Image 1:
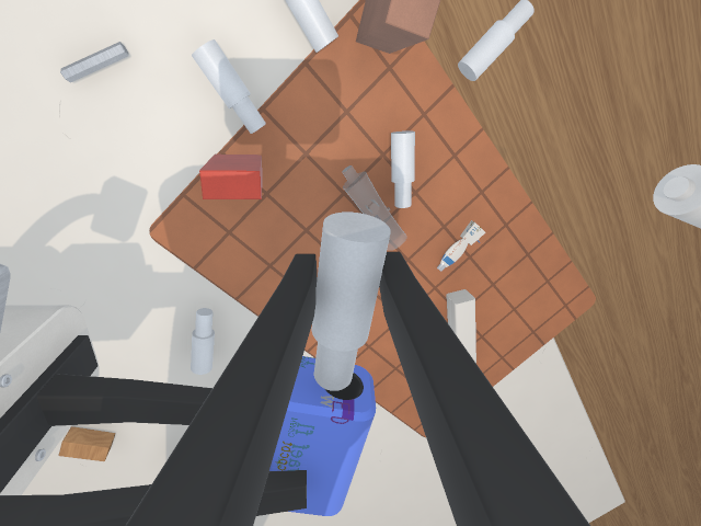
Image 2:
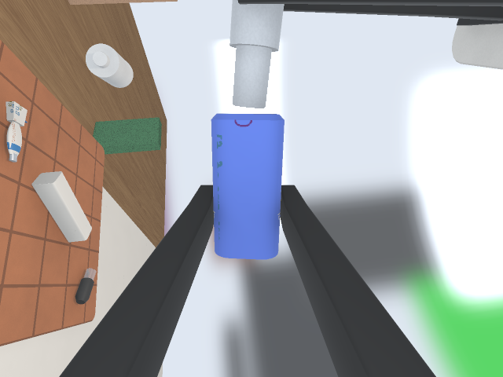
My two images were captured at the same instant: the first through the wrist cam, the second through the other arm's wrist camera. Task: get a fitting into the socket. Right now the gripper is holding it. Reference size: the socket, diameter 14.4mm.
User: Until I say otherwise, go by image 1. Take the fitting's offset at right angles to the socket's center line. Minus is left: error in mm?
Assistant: -4 mm
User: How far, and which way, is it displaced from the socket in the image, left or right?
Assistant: 4 mm left
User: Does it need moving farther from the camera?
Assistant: Yes.
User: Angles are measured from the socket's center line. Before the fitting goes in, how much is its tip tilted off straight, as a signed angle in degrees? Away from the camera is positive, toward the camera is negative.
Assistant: +6°
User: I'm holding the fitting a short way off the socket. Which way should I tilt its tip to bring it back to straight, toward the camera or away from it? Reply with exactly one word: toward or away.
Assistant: toward
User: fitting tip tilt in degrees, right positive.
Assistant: 4
